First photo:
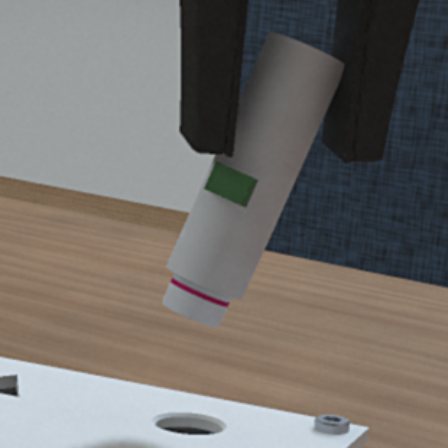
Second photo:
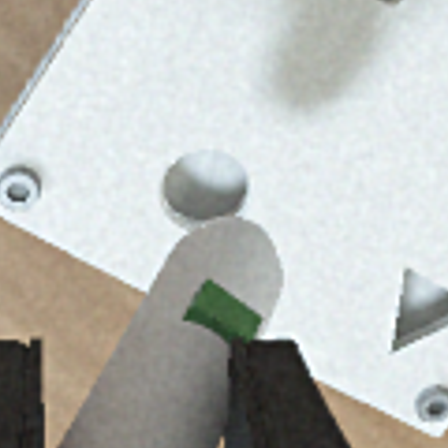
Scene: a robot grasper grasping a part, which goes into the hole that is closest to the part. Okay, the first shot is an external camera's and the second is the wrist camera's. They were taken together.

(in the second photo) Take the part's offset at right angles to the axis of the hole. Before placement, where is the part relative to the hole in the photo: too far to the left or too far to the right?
It's too far to the right.
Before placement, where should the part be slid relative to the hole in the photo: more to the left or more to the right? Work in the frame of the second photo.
It should be slid more to the left.
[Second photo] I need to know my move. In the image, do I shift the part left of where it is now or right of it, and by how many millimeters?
Left of it, 2 mm
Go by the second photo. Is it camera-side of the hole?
Yes.
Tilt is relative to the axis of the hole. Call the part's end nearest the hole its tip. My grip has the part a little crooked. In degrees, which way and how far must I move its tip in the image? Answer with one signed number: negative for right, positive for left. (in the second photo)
20.0°
